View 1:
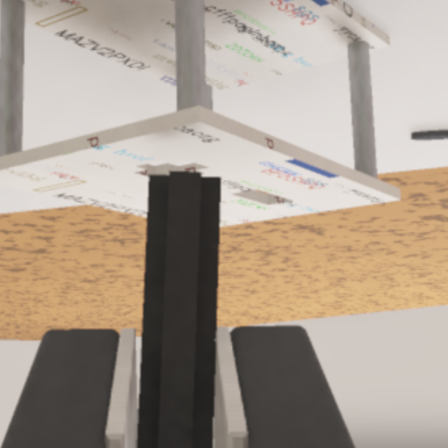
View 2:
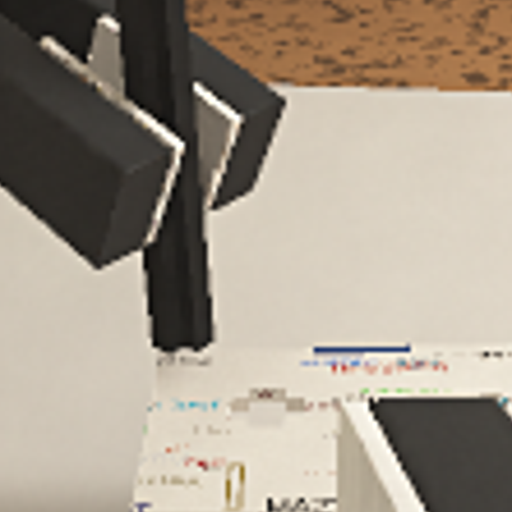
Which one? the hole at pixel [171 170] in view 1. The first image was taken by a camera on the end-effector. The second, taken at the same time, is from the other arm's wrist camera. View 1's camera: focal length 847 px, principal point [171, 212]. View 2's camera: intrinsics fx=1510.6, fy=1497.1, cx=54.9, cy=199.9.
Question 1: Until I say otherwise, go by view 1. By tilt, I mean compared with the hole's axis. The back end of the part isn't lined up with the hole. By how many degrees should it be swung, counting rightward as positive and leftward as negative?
+3°

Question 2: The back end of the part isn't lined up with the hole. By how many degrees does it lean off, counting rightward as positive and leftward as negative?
-3°

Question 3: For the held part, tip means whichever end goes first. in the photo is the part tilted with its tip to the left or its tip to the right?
right

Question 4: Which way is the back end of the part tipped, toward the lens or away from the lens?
Away from the lens

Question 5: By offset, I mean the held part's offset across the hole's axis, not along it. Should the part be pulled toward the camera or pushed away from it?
pushed

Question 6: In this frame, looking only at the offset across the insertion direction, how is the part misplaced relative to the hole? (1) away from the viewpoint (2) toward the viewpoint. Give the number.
2

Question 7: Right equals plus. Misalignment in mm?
2.4 mm

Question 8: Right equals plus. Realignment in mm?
-2.4 mm

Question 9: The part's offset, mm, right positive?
2.4 mm
